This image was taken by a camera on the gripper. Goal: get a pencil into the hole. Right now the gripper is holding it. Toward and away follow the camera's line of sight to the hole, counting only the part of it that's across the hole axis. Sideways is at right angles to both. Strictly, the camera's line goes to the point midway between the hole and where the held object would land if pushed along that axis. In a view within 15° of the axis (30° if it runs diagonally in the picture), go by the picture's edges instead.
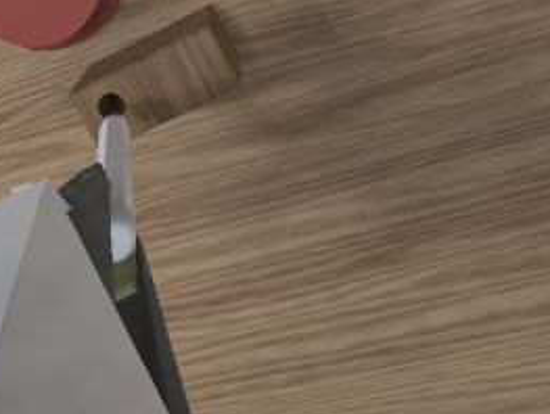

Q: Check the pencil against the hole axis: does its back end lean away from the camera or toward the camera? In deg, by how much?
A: toward, 9°
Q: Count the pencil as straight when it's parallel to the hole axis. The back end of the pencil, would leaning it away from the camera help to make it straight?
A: Yes
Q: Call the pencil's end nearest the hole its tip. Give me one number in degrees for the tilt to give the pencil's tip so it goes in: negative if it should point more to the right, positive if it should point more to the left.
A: -6°
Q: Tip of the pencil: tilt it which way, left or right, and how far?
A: 6° to the right
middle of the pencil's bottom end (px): [115, 112]
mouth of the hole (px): [111, 106]
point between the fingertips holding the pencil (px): [112, 207]
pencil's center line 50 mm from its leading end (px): [114, 153]
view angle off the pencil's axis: 15°
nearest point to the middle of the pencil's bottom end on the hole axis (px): [106, 116]
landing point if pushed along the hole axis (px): [119, 103]
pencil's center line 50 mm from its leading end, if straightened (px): [89, 167]
